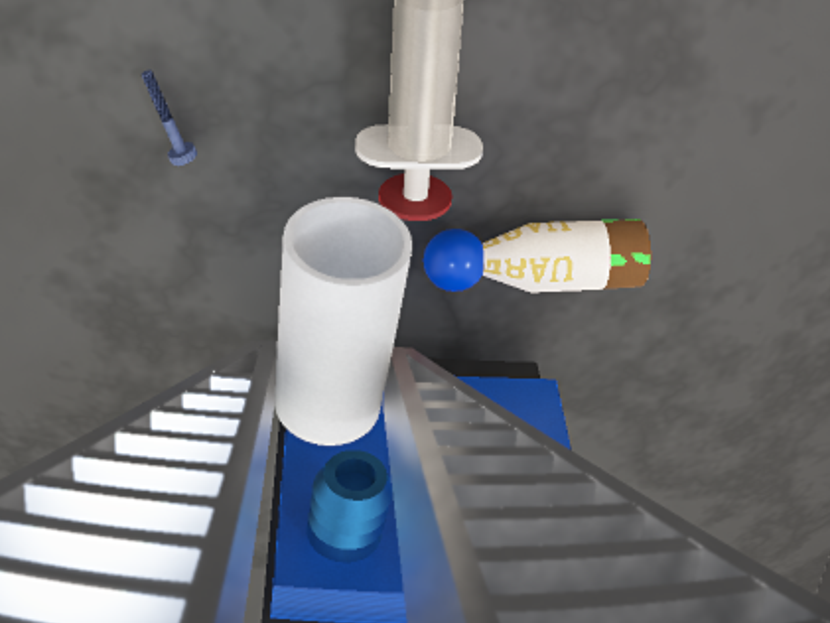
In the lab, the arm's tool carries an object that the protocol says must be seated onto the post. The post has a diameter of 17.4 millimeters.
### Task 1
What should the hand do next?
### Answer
Swing the object's tail end 4° farther from the camera, pivoting on its leading end. Shift the object 8 mm right and 1 mm farther from the camera. Then push it straight on.

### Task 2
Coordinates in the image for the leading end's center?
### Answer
(327, 402)

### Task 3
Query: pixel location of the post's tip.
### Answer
(355, 474)

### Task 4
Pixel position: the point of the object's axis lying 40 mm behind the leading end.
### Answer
(345, 256)

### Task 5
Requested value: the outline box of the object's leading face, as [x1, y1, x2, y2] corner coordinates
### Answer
[274, 362, 379, 446]

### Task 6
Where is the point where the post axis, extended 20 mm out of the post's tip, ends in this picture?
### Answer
(366, 417)

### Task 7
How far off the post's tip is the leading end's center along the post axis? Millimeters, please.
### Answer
24 mm

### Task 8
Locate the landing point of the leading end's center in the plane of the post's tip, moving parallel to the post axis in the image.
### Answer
(317, 474)

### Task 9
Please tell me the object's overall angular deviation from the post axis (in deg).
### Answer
4°
